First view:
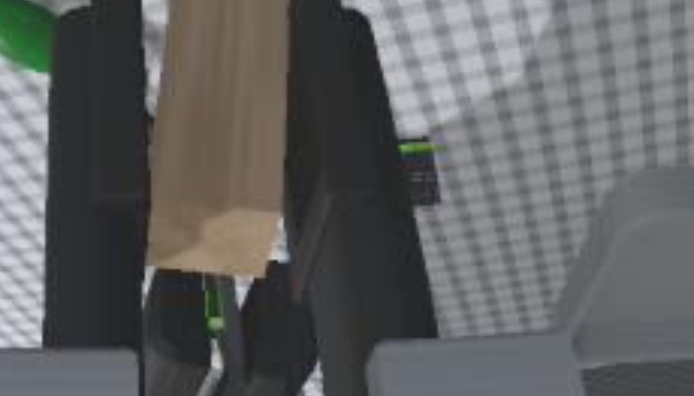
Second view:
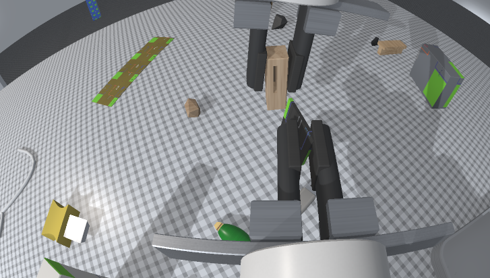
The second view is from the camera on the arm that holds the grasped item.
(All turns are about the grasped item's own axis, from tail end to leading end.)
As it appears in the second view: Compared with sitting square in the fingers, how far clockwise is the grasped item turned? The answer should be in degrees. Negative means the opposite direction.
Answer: 11
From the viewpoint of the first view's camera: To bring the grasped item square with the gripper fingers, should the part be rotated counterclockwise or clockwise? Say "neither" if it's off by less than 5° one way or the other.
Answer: Clockwise
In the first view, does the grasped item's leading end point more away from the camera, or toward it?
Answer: Toward
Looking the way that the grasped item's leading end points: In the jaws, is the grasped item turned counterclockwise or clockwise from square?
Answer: Clockwise
